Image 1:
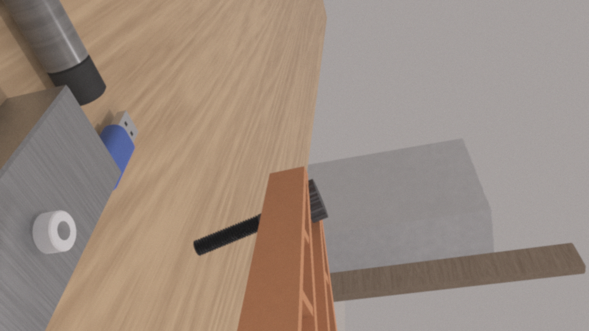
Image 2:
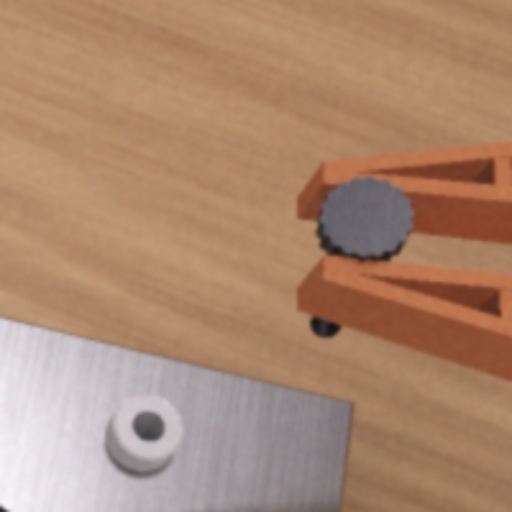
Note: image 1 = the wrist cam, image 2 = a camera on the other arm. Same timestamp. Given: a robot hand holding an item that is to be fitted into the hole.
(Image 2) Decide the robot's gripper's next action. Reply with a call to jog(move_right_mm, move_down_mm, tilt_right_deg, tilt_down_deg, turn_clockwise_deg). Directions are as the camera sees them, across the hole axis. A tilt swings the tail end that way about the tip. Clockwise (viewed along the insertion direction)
jog(-11.7, -1.0, 14, -2, 0)
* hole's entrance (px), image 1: [63, 230]
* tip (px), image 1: [196, 248]
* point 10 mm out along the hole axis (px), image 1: [97, 225]
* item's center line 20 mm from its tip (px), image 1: [274, 216]
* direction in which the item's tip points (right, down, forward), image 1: [-0.92, 0.38, 0.08]
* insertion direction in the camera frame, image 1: [-0.96, 0.17, 0.20]
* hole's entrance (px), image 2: [148, 426]
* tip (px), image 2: [325, 324]
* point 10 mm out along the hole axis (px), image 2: [167, 402]
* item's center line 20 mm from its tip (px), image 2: [350, 260]
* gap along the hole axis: 40.0 mm
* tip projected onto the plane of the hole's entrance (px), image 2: [223, 433]
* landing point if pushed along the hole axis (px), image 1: [49, 269]
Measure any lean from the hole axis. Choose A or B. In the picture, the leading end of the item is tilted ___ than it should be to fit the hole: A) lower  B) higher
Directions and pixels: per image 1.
A
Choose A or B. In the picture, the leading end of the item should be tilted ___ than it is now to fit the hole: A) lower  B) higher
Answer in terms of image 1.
B
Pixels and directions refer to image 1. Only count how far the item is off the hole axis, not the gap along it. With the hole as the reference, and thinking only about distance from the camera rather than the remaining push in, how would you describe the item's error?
Closer to the camera than the target
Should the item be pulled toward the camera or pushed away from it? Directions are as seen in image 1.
pushed
